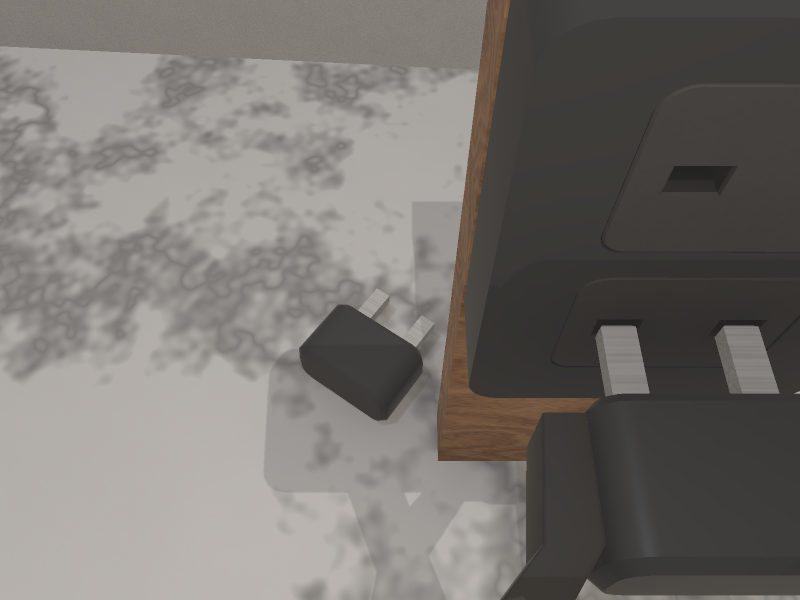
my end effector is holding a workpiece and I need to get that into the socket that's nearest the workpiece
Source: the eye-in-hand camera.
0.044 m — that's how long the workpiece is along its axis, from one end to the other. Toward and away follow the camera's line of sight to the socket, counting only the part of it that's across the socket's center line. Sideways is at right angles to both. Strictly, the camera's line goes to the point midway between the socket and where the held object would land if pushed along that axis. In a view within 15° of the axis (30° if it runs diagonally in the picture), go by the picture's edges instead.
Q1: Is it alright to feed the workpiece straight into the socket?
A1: Yes. It's lined up and straight, so slide it straight in.

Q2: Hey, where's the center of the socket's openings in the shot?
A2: (676, 327)

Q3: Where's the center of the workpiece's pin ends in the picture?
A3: (675, 329)

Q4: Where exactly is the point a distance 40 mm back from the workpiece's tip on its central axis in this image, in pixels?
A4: (730, 560)

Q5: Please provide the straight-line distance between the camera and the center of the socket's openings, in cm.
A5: 13.4 cm

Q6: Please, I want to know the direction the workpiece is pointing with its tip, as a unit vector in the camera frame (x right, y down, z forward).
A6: [0.00, -0.85, 0.52]

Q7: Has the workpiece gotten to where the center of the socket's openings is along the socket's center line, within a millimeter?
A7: yes

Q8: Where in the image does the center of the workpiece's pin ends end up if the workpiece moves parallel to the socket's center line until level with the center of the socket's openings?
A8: (675, 328)

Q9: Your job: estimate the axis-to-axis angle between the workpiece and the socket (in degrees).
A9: 0 degrees
